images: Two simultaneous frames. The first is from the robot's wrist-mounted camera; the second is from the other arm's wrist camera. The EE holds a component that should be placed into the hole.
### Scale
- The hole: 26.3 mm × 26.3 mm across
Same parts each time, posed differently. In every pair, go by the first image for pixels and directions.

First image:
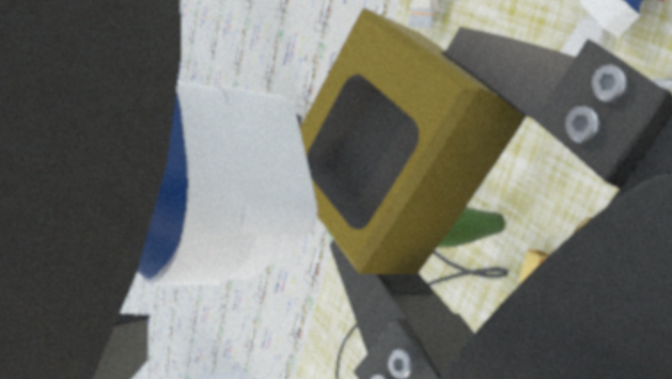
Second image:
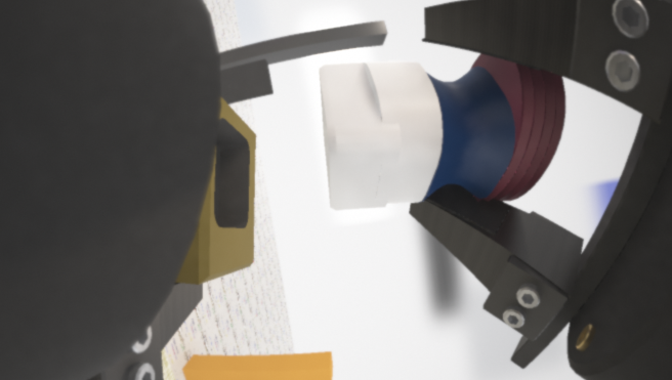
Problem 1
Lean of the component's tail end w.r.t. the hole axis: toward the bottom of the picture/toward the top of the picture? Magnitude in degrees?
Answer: Down, 2°
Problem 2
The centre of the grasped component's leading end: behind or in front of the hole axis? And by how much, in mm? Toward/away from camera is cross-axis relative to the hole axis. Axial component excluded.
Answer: In front, 5 mm
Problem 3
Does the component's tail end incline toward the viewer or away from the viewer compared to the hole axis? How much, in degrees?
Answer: Away, 5°
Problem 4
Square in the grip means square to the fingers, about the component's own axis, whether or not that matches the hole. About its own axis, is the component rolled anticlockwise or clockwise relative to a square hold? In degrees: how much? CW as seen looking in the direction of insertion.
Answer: Anticlockwise, 21°
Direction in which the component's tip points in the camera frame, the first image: [0.86, 0.02, 0.50]
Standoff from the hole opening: 24 mm

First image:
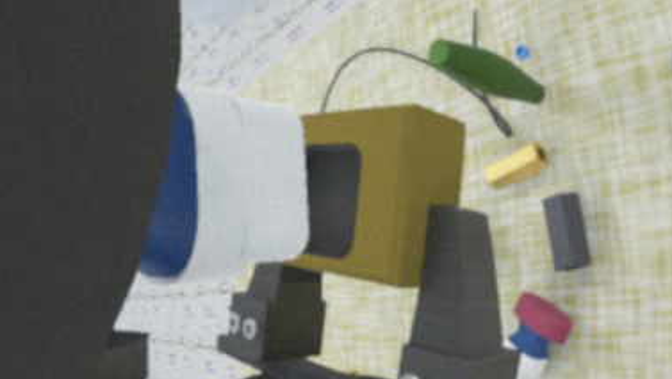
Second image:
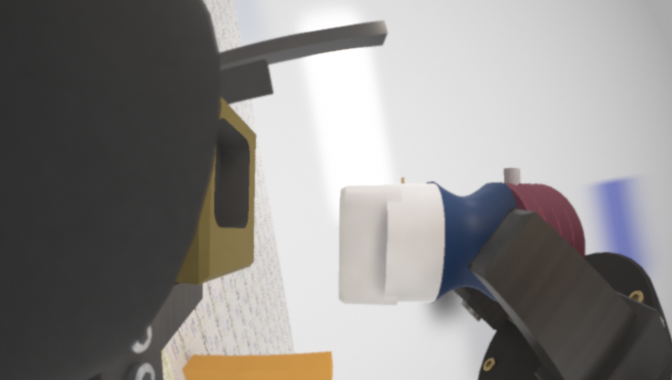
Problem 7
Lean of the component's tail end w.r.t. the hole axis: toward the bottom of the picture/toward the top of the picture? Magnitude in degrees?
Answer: Down, 5°
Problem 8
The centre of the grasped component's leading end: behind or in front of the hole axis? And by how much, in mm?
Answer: In front, 16 mm
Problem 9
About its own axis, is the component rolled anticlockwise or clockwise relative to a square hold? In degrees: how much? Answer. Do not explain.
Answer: 0°
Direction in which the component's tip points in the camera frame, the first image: [0.80, -0.05, 0.60]
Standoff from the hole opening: 28 mm

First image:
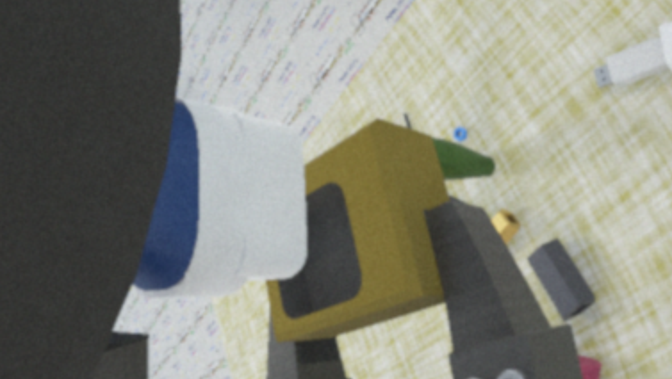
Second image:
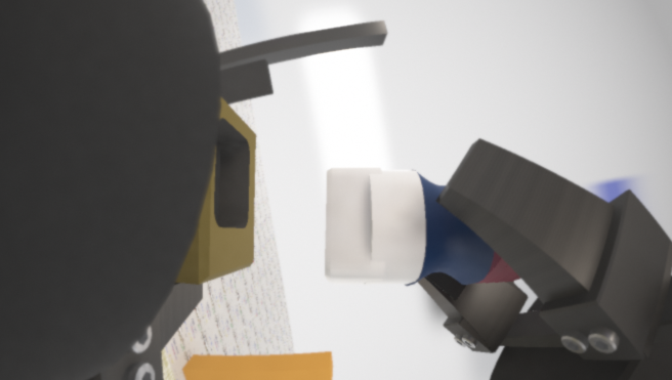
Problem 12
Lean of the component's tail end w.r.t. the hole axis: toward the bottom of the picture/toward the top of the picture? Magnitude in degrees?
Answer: 0°
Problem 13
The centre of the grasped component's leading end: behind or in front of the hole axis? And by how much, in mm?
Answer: In front, 11 mm
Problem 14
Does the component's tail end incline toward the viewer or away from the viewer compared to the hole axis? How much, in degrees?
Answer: 0°
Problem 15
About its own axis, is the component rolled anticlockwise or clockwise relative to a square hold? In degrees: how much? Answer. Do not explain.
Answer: Anticlockwise, 4°
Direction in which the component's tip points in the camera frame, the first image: [0.78, 0.03, 0.62]
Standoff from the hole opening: 24 mm
